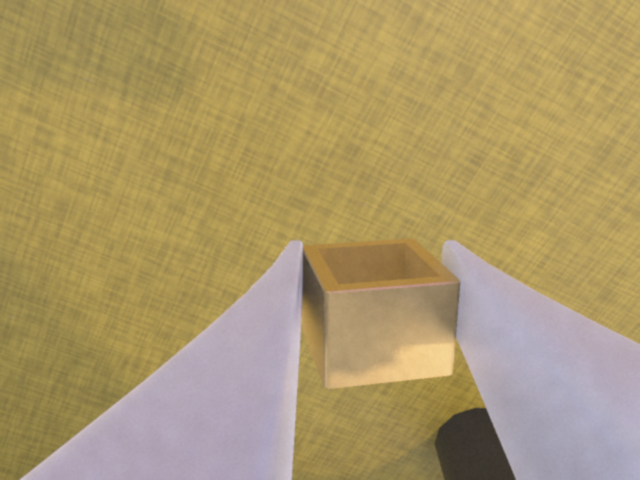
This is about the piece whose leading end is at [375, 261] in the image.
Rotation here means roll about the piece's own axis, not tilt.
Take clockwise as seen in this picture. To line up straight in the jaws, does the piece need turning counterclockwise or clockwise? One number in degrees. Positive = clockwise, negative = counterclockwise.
11

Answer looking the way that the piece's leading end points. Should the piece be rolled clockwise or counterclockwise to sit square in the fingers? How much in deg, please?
counterclockwise, 11 degrees
